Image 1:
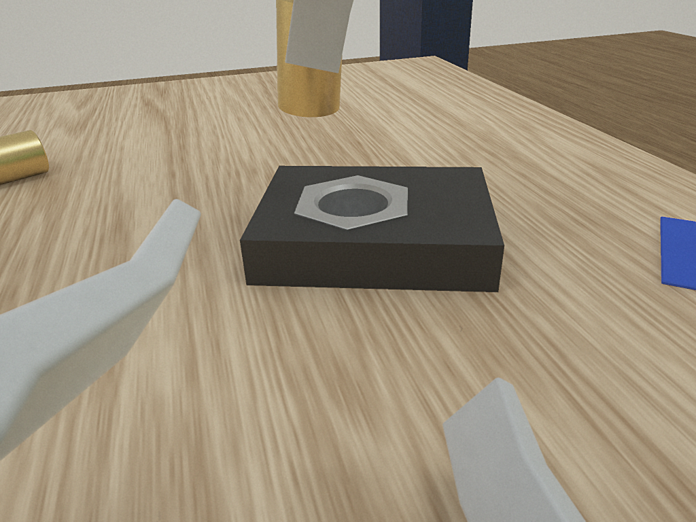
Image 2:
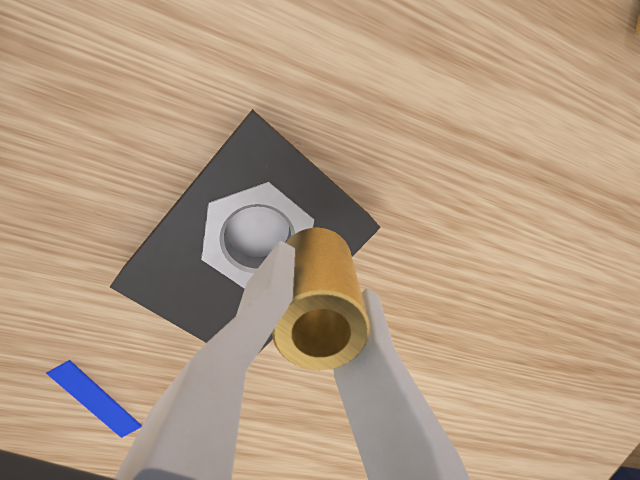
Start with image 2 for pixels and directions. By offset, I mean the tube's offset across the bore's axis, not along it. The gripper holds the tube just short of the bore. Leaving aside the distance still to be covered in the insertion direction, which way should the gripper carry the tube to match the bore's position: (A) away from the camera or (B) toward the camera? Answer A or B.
A

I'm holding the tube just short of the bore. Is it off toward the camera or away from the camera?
It's off toward the camera.

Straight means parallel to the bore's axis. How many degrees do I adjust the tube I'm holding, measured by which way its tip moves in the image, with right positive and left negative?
-7.0°

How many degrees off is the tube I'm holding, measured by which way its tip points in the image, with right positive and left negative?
7.0°

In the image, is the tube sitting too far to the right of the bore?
Yes

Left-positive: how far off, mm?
-24 mm
